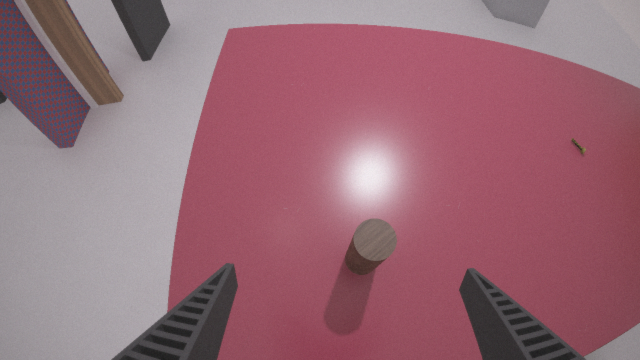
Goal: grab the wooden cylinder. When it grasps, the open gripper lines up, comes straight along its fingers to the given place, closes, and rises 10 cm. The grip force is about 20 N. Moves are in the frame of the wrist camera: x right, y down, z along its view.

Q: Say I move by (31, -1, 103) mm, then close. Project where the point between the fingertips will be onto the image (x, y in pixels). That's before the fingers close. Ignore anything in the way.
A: (377, 235)

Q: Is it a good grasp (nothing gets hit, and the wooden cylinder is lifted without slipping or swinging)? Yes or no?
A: Yes
